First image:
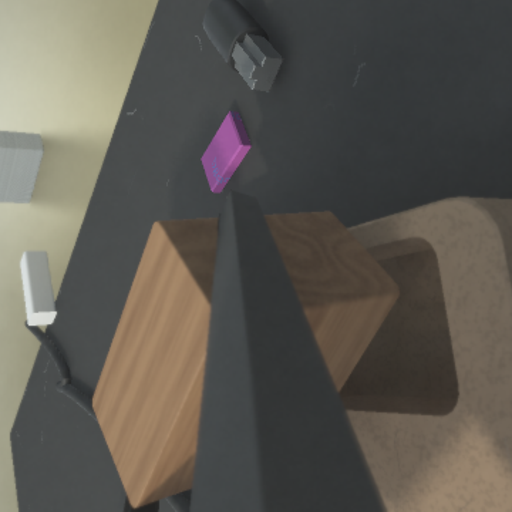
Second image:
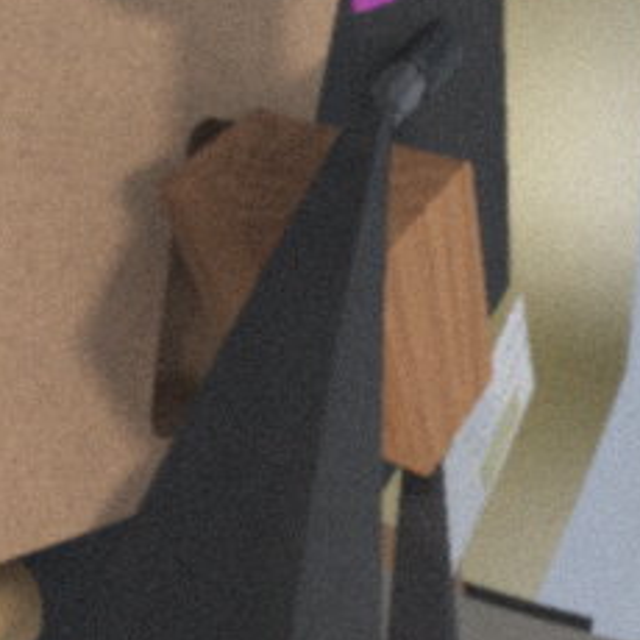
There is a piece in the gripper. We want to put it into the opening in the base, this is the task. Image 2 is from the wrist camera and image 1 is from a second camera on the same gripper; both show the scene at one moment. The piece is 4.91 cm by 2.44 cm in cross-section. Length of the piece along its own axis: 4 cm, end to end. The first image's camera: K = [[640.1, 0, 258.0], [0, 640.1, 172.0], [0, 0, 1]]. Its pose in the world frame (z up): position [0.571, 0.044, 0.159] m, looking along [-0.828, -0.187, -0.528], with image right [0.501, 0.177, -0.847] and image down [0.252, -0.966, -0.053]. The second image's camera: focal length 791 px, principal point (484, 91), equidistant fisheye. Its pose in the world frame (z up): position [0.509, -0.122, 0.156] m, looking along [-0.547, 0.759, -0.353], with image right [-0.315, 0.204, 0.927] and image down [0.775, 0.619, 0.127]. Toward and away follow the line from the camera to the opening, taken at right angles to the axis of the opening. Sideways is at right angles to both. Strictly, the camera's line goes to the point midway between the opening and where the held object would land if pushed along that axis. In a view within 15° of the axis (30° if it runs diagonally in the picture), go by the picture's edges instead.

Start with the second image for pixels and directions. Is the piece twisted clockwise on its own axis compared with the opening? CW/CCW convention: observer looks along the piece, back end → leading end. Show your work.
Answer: Across its leading end, its midline runs from (202, 301) to (290, 217)
Matched to the opening, that would run from (199, 258) to (290, 257)
So it's rolled about 39° counterclockwise
Answer: no
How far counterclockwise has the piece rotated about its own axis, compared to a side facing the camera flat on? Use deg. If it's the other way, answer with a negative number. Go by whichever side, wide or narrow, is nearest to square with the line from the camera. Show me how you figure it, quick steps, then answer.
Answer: Across its leading end, its midline runs from (202, 301) to (290, 217)
Square to the camera, that would run from (223, 322) to (273, 193)
So it's rolled about 36° clockwise
Answer: -36
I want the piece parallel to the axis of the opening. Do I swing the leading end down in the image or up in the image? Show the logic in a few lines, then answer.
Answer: Leading end at (247, 257)
30 mm back along its center line: (390, 313)
If it were straight, that would be at (399, 300)
The difference has a component of 16.0 px down in the image
At about 6.34 px/mm, that's 16.0 / 6.34 = 2.5 mm
Its back end leans asin(2.5 / 30) = 5° that way, so its leading end points up in the image
Answer: down
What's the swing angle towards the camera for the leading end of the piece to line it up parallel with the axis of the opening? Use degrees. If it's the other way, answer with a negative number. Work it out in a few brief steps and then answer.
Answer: If it were straight, the piece would be seen about 55° from end-on
It's seen about 51° from end-on
Its back end leans 55 - 51 = 4° towards the camera, so its leading end points away from the camera
Answer: 4
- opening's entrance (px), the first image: (345, 331)
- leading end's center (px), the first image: (314, 333)
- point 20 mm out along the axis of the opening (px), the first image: (265, 339)
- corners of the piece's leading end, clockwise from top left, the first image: (328, 207), (402, 290), (301, 453), (248, 366)
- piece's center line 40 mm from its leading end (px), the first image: (144, 369)
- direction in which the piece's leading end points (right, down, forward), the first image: [0.80, 0.00, 0.60]
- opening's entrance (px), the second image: (224, 281)
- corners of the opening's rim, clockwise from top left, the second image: (193, 113), (298, 134), (255, 411), (147, 444)
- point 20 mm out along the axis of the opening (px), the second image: (318, 310)
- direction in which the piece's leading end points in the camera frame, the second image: [-0.88, -0.18, 0.43]
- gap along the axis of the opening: 4.2 mm
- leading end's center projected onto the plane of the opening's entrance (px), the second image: (229, 252)
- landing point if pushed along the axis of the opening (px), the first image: (330, 332)
